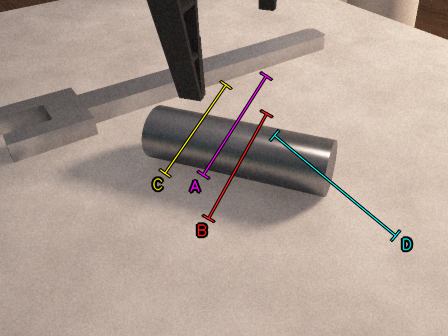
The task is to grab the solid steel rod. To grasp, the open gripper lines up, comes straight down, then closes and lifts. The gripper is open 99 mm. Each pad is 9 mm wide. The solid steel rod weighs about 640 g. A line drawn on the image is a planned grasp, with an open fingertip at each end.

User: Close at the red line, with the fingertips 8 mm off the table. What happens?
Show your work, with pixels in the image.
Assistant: Open fingertips: (208, 218) and (266, 113)
Way in: clear.
The fingers overlap it by 24 mm from their tips.
Width at the pads: 31 mm
Once gripped, the pads press on it head-on.
Weight: about 640 g
Center of mass: (239, 148), 1 mm horizontally from the middle of where it's gripped
The pads can hold that.
Answer: It's held firmly, and lifts cleanly.
